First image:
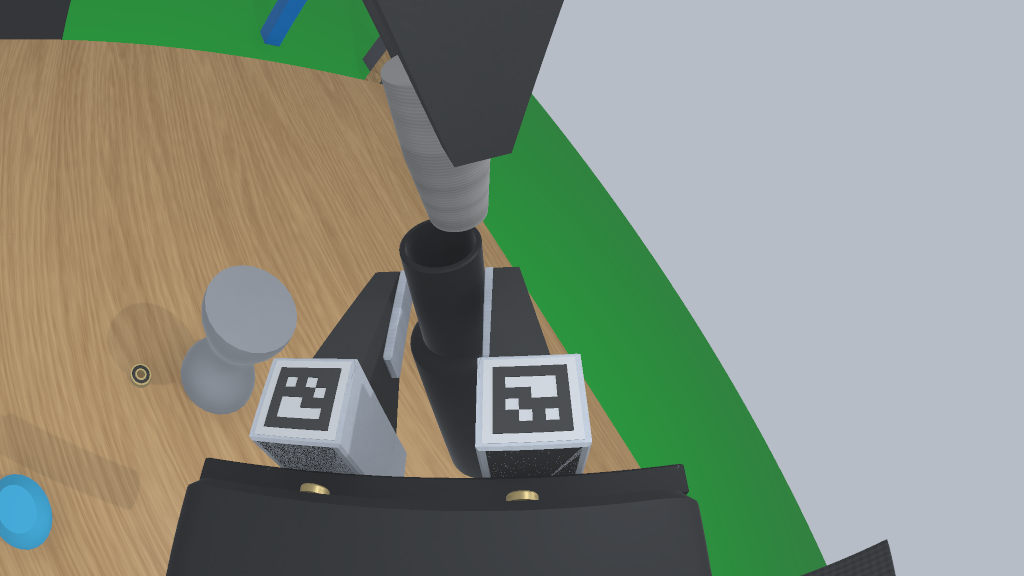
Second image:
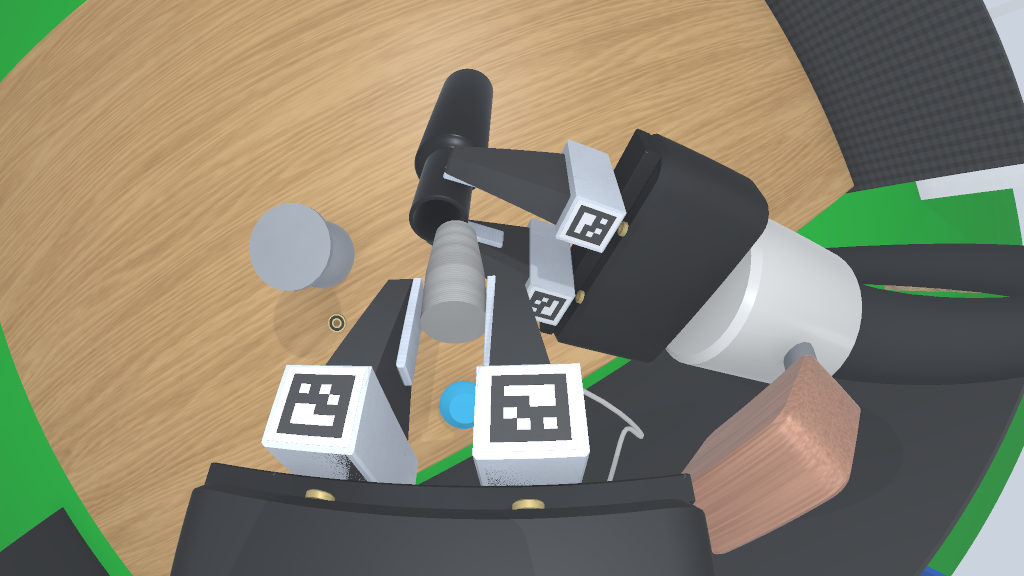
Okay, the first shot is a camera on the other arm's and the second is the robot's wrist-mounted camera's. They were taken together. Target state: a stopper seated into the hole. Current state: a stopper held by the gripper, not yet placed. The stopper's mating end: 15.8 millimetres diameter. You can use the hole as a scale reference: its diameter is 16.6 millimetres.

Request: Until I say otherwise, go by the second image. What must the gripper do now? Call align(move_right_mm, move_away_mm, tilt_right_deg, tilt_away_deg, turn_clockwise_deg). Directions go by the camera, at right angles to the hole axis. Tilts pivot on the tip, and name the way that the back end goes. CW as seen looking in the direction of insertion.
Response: align(-6.2, 5.4, -5, -2, 0)
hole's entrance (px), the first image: [439, 242]
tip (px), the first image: [458, 210]
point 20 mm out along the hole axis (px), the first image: [427, 169]
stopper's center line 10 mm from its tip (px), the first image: [451, 171]
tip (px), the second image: [455, 236]
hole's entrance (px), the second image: [438, 221]
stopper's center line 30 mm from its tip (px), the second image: [454, 315]
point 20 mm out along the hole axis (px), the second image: [429, 261]
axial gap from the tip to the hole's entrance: 13 mm
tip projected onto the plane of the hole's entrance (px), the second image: [459, 210]
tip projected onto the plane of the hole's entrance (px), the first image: [464, 258]
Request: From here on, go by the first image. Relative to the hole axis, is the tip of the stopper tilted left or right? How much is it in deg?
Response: right, 3°
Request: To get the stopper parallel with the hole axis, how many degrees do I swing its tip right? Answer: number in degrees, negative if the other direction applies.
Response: -3
